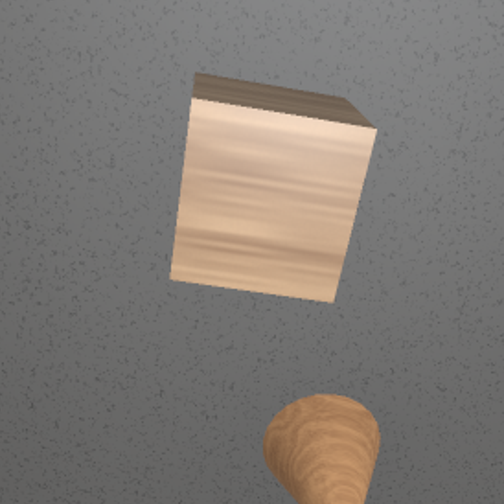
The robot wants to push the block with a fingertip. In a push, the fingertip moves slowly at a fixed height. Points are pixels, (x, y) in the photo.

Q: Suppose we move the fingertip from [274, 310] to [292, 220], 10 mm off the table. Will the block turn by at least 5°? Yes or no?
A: Yes
